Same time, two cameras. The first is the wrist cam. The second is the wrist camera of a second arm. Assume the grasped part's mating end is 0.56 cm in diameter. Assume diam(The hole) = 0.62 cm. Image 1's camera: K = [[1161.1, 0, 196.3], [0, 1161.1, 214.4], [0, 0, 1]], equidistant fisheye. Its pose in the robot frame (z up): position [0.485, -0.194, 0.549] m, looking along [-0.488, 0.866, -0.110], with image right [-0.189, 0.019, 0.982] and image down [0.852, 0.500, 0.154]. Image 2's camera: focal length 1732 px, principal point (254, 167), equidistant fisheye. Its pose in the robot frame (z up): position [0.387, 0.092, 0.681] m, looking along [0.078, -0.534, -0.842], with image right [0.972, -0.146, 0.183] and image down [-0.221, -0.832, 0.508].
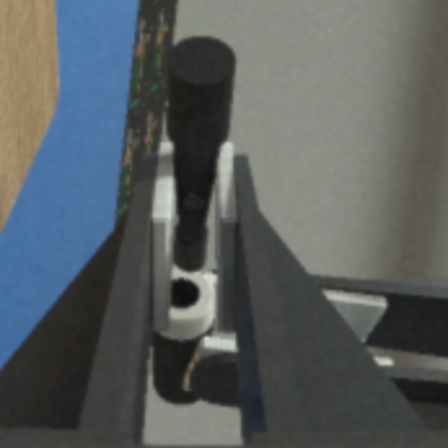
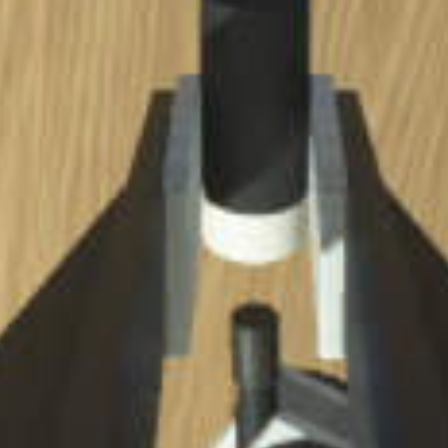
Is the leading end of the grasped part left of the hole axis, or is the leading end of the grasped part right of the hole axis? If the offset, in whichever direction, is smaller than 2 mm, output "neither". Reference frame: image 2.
neither
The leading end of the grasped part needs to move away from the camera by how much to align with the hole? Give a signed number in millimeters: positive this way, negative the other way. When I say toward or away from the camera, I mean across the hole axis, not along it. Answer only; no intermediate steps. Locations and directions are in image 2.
1.4
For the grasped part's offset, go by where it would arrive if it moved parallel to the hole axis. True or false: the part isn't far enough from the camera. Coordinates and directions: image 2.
True
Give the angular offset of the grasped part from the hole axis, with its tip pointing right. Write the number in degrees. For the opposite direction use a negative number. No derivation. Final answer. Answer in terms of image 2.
-2
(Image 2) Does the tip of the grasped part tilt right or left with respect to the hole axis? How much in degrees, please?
left, 2°
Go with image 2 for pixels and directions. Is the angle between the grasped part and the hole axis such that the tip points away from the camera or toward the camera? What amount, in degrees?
away, 2°
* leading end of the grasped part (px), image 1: (189, 259)
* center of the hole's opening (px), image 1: (181, 293)
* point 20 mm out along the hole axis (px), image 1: (180, 221)
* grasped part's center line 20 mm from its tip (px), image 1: (194, 185)
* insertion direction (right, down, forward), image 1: [-0.01, 0.62, 0.78]
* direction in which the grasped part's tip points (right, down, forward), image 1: [-0.04, 0.59, 0.80]
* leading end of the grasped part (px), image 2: (254, 315)
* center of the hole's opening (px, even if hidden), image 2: (254, 235)
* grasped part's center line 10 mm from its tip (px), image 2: (257, 388)
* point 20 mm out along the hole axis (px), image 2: (254, 381)
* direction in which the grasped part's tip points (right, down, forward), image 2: [-0.03, -0.87, -0.49]
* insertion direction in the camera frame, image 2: [0.00, -0.85, -0.52]
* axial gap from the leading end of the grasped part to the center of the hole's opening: 9.7 mm
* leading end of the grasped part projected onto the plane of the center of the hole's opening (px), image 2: (254, 242)
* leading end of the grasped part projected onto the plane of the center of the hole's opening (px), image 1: (189, 293)
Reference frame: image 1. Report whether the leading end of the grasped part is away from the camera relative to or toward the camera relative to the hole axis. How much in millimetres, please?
away, 0.1 mm
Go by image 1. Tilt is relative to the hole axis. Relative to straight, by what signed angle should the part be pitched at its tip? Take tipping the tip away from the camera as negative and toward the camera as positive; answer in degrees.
+2°
